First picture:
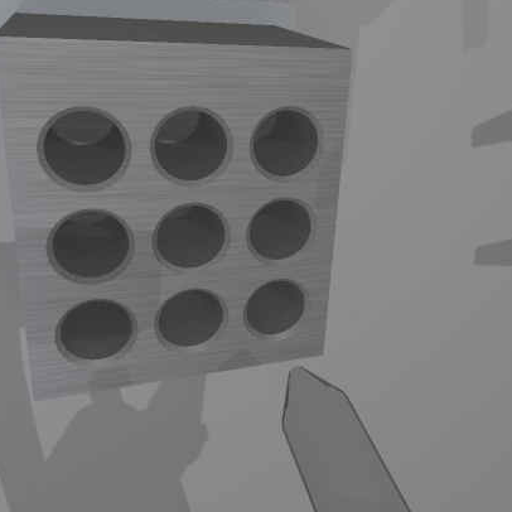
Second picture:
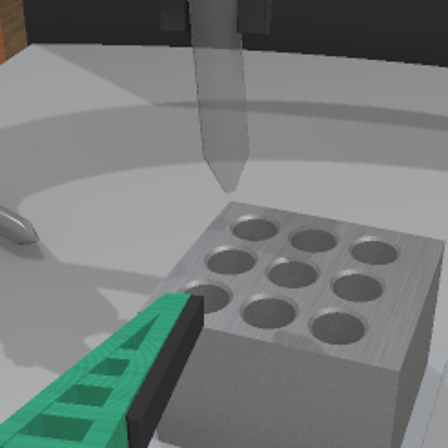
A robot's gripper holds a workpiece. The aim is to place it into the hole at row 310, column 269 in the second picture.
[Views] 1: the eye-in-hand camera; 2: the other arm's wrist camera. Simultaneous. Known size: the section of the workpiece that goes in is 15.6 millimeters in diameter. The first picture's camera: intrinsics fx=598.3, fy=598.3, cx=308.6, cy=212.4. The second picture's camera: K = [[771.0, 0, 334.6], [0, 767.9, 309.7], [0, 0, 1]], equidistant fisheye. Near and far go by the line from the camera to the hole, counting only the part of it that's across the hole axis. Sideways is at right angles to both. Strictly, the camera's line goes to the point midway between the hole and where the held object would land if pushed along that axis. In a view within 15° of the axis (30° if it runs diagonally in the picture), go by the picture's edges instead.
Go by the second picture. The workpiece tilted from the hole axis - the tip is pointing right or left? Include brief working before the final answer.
Tip at (229, 190)
50 mm back along its center line: (217, 51)
If it were straight, that would be at (225, 52)
The difference has a component of 7.8 px left
At about 3.16 px/mm, that's 7.8 / 3.16 = 2.5 mm
Its back end leans asin(2.5 / 50) = 3° that way, so its tip points right
Answer: Right

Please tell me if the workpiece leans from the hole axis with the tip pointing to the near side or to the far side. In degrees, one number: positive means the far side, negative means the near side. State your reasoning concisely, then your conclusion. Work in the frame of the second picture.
If it were straight, the workpiece would be seen about 62° from end-on
It's seen about 64° from end-on
Its back end leans 64 - 62 = 2° to the far side, so its tip points to the near side
Answer: -2

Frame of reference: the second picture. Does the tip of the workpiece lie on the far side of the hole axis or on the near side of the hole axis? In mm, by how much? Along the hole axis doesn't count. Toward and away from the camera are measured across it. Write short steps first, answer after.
The second picture: tip at (229, 190), hole at (269, 310)
The first picture: tip at (296, 372), hole at (282, 232)
Let g be the gap along the axis, d the offset away from the second picture's camera, and s the offset to the right in the second picture
s ≈ -12.7 mm
In the second picture it looks 41.6 mm out along the axis: 0.79 g + 0.61 d + 0.02 s = 41.6
In the first picture it looks -18.0 mm across the axis (right is positive): -0.96 d + 0.26 s = -18.0
Solving: g = 41.2 mm, d = 15.3 mm
Answer: 15.3 mm to the far side

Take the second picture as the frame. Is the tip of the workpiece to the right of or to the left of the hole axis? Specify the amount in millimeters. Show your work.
Tip at (229, 190), hole at (269, 310)
Gap along the axis ≈ 41.1 mm
Pushed straight in, it lands at (233, 287)
Its miss has a component of 34.6 px left
Scale that way ≈ 2.73 px/mm
Offset = 34.6 / 2.73 = 12.7 mm
Answer: 12.7 mm left
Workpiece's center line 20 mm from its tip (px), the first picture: (326, 435)
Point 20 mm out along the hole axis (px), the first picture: (306, 262)
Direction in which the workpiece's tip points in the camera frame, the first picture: [-0.32, -0.42, 0.85]
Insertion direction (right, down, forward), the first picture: [-0.35, -0.36, 0.86]
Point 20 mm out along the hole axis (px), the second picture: (268, 264)
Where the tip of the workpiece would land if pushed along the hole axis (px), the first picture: (249, 289)
